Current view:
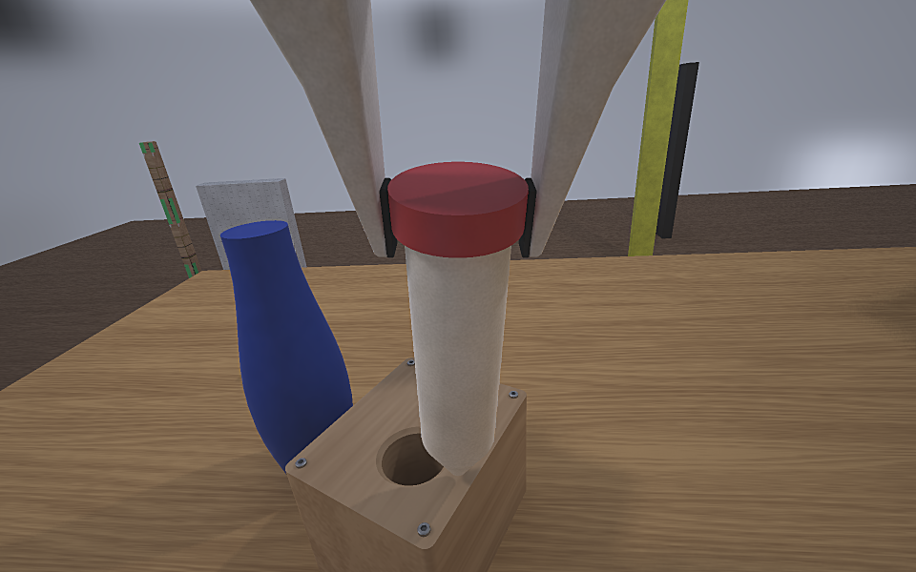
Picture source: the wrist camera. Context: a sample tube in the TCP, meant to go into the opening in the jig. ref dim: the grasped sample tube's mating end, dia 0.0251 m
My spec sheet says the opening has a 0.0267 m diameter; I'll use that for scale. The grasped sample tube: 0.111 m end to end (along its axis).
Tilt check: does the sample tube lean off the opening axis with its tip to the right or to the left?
left
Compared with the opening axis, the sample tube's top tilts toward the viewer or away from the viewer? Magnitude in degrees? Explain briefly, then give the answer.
If it were straight, the sample tube would be seen about 41° from end-on
It's seen about 30° from end-on
Its top leans 41 - 30 = 11° toward the viewer, so its tip points away from the viewer
Answer: 11° toward
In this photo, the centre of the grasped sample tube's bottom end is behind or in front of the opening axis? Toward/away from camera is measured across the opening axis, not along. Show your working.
Tip at [458, 467], opening at [413, 454]
Gap along the axis ≈ 4.8 mm
Pushed straight in, it lands at [458, 477]
Its miss has a component of 30.3 px toward the viewer
Scale that way ≈ 2.05 px/mm
Offset = 30.3 / 2.05 = 14.8 mm
Answer: in front
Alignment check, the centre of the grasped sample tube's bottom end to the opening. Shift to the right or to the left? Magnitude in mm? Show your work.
Tip at [458, 467], opening at [413, 454]
Gap along the axis ≈ 4.8 mm
Pushed straight in, it lands at [458, 477]
Its miss has a component of 41.9 px to the right
Scale that way ≈ 2.56 px/mm
Offset = 41.9 / 2.56 = 16.4 mm
Answer: 16.4 mm left
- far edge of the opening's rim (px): [412, 430]
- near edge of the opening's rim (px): [415, 481]
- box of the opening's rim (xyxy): [380, 430, 446, 481]
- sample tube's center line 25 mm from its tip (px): [458, 427]
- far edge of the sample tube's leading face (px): [456, 460]
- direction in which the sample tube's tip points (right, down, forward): [0.00, 0.81, 0.58]
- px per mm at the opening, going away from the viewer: 1.9
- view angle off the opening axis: 44°
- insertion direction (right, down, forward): [0.07, 0.91, 0.42]
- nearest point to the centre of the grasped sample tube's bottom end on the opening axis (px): [412, 445]
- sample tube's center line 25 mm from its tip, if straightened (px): [453, 416]
